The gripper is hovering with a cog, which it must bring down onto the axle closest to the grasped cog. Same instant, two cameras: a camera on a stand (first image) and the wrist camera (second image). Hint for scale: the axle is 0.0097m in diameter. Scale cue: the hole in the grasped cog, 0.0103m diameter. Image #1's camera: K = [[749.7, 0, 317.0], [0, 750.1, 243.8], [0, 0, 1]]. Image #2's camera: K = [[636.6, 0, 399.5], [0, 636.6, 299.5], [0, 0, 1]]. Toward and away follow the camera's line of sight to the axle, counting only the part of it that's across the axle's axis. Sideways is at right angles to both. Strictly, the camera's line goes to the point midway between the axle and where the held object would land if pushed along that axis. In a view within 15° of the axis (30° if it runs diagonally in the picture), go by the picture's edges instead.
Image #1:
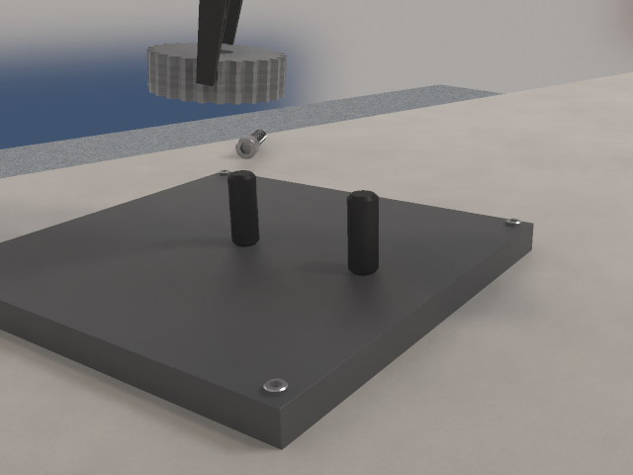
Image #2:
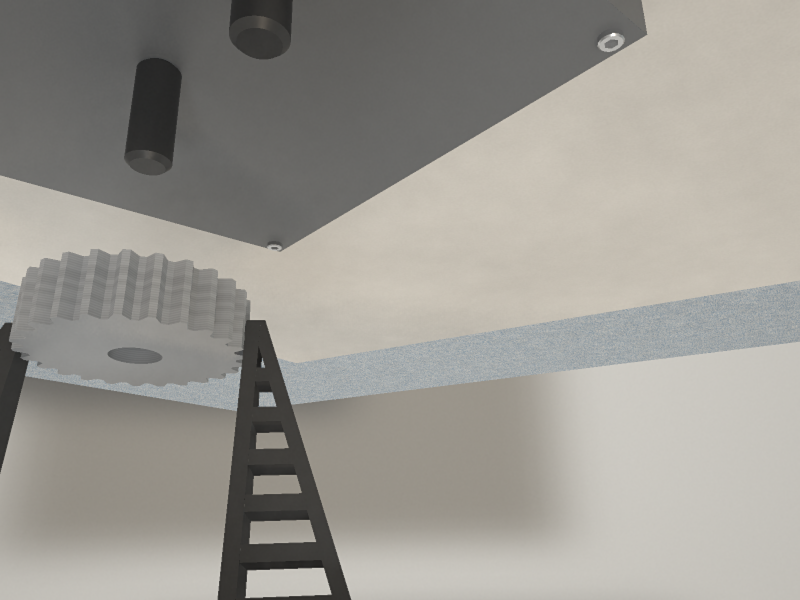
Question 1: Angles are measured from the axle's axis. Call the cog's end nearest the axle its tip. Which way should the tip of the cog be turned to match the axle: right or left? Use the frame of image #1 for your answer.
Right

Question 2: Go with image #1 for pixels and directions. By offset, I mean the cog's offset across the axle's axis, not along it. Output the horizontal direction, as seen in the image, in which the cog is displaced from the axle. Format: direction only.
left

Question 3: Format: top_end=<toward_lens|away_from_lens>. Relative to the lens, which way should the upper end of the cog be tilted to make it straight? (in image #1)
top_end=away_from_lens

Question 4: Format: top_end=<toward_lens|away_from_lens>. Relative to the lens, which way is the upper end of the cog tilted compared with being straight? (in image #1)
top_end=toward_lens
